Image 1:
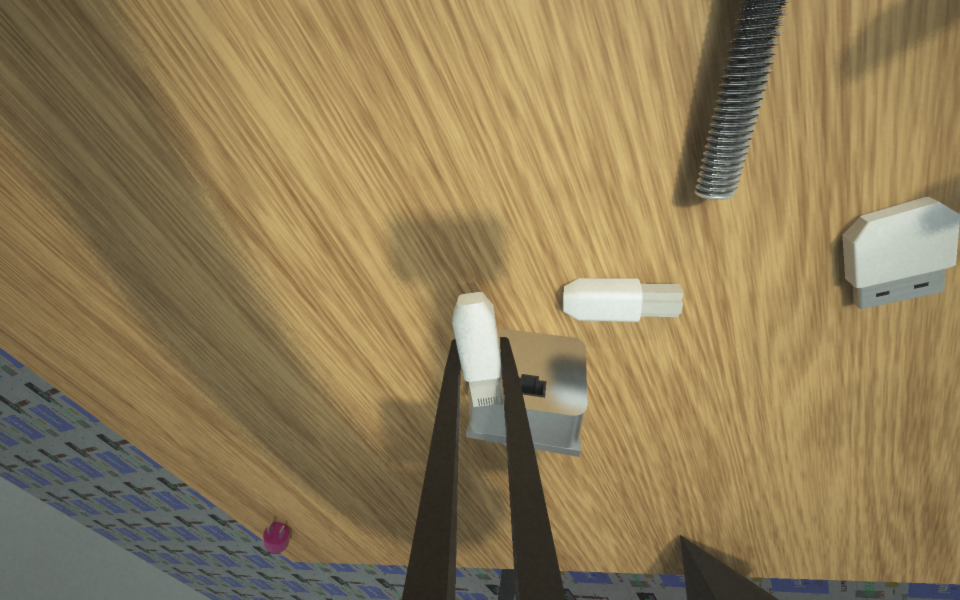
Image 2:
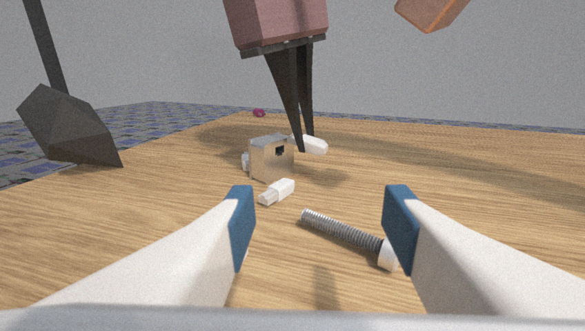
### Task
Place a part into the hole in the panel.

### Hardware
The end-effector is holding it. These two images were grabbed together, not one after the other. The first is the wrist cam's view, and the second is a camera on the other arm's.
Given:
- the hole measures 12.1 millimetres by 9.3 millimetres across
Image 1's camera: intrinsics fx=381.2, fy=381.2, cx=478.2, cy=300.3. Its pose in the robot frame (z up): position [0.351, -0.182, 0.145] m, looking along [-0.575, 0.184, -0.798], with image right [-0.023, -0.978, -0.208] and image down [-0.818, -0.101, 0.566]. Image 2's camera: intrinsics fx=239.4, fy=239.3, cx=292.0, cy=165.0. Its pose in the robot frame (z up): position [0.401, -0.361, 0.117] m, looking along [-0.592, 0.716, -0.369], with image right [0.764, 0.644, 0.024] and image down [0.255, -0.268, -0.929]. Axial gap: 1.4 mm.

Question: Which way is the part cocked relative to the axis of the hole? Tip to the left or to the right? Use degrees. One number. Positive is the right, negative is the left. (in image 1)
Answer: 8

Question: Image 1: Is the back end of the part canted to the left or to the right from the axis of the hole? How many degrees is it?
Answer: 8 degrees left

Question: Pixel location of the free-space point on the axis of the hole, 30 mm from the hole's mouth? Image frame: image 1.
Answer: (533, 330)

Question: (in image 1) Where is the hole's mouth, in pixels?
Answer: (528, 386)

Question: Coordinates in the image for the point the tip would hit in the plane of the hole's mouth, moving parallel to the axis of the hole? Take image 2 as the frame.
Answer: (288, 137)

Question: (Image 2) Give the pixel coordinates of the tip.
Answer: (289, 137)

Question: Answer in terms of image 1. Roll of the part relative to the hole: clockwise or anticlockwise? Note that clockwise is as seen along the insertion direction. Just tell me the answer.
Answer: anticlockwise

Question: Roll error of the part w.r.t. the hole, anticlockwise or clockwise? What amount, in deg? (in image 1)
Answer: 12 degrees anticlockwise

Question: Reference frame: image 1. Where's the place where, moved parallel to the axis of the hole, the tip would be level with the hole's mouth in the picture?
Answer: (488, 402)

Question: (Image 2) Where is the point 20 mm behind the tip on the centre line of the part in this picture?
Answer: (305, 142)

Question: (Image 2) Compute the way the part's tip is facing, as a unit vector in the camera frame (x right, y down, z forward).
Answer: [-0.85, -0.32, 0.42]

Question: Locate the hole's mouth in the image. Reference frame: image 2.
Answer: (279, 149)

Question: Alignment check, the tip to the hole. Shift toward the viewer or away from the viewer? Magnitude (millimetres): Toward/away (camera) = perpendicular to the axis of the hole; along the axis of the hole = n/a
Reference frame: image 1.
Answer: 9.4 mm away

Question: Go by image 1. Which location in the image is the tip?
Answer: (488, 400)

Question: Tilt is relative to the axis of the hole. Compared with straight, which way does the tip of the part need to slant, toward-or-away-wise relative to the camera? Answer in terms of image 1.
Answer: Away from the camera

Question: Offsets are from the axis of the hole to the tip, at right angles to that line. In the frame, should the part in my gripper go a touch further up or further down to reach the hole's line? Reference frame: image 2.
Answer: down

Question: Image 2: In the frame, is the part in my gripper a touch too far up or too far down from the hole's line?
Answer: up
